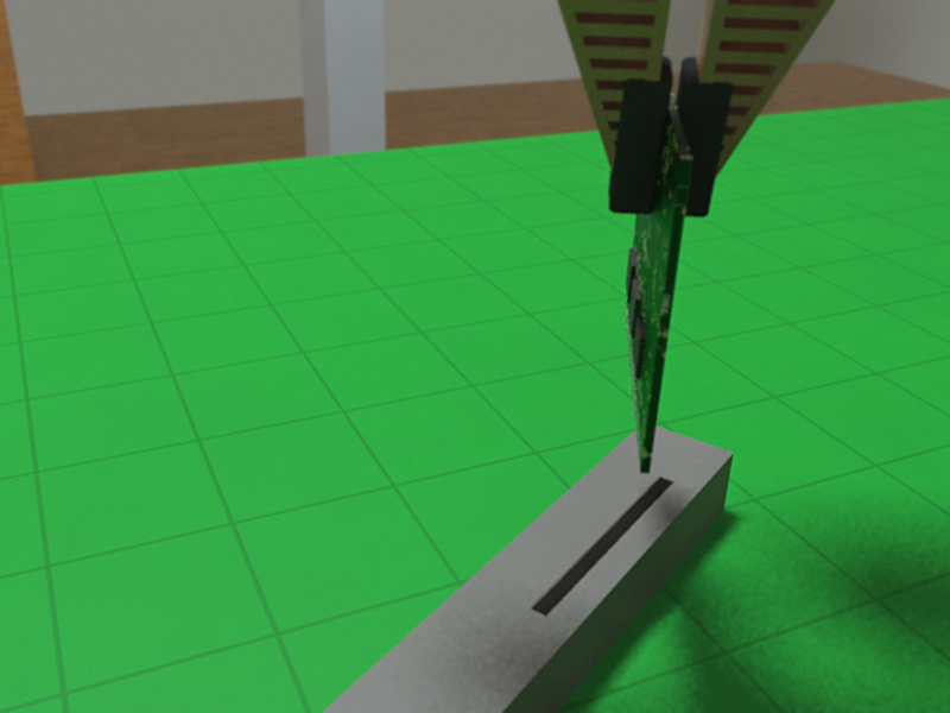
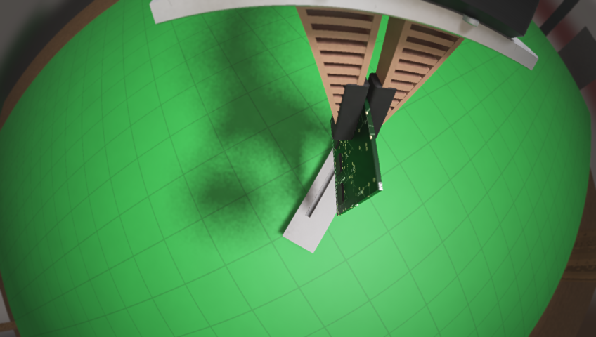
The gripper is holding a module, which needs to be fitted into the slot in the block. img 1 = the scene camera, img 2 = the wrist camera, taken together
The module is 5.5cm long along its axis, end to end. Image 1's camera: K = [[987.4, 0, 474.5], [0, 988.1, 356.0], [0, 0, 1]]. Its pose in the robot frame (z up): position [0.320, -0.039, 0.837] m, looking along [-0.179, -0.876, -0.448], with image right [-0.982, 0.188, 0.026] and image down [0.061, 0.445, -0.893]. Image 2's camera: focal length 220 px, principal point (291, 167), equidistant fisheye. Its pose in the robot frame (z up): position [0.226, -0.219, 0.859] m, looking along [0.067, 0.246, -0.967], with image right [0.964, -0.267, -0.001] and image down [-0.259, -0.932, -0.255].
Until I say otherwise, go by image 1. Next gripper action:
Swing the module's upper end 4 degrees to the far side, pivoting on its bottom. Turn it 30 degrees clockwise, as seen from its upper end. Move the module 0.18 cm left and 0.11 cm to the far side. Then push it straight in.
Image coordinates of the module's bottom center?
(635, 386)
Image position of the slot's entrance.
(609, 538)
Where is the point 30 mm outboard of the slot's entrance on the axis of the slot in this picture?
(623, 412)
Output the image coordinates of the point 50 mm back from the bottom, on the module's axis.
(666, 129)
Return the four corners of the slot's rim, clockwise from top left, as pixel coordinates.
(660, 476), (673, 481), (546, 615), (531, 608)
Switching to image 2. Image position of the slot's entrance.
(327, 180)
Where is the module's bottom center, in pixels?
(335, 164)
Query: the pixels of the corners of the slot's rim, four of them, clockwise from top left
(343, 147), (347, 149), (309, 217), (305, 214)
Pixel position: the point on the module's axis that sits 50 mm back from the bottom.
(362, 112)
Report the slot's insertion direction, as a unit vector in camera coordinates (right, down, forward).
[0.00, 0.26, 0.97]
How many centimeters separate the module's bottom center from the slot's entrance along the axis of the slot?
3.66 cm
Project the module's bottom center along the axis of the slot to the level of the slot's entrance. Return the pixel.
(325, 179)
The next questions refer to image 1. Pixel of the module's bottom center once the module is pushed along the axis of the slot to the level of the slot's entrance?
(618, 542)
